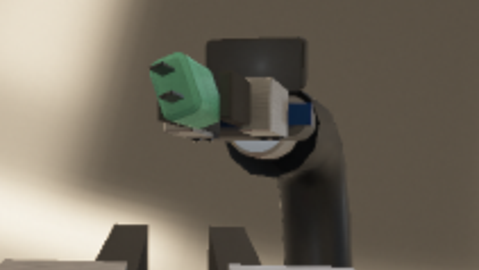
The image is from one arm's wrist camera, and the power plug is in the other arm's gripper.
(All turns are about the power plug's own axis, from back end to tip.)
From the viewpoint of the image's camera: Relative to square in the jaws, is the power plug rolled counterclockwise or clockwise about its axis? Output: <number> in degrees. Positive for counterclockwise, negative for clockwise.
20
